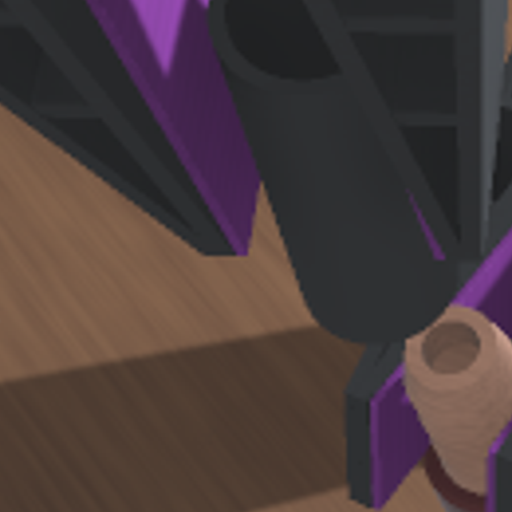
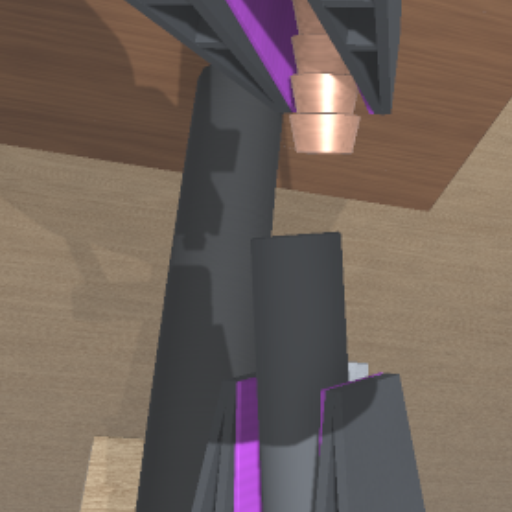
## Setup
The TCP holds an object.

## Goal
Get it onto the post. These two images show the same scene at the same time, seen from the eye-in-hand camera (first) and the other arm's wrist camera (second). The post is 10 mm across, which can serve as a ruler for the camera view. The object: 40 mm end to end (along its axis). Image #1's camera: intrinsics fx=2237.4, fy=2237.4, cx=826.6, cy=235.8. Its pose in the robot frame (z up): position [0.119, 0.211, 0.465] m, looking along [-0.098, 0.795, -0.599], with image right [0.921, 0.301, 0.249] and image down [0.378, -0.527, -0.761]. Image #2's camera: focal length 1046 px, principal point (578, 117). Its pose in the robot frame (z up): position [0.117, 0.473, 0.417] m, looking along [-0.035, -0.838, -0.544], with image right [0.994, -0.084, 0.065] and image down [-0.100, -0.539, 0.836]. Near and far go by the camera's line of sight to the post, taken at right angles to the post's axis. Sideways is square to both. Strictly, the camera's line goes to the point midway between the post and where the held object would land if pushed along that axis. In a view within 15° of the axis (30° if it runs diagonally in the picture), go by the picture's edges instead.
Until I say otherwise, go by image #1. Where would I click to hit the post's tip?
(450, 347)

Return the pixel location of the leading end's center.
(380, 274)

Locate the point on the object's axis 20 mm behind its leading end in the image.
(347, 156)

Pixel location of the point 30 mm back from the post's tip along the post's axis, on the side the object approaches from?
(378, 180)

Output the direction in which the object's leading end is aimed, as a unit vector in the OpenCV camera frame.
[-0.06, 0.44, 0.90]

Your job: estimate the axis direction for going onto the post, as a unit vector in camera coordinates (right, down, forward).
[0.03, 0.45, 0.89]

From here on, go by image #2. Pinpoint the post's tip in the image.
(324, 152)

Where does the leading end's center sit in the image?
(296, 234)

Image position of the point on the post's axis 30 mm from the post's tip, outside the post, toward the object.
(319, 363)

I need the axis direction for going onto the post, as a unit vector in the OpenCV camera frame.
[0.01, -1.00, 0.06]

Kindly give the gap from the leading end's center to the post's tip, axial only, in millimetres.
11.7

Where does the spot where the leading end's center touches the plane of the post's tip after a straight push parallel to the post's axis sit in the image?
(298, 152)

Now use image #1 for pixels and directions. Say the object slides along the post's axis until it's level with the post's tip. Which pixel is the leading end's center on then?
(408, 334)

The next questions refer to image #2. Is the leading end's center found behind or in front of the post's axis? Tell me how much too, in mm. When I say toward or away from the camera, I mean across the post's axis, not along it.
1.4 mm behind

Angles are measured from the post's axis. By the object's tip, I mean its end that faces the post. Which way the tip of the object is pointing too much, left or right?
It points too much to the left.

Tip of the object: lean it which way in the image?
Right

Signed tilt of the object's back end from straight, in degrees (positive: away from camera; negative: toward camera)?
-3°

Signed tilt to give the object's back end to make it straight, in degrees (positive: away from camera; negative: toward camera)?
+3°

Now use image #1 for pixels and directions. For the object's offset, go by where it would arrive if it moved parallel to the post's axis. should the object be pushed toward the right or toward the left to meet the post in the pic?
toward the right

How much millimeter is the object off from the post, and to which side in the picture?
2.8 mm to the left
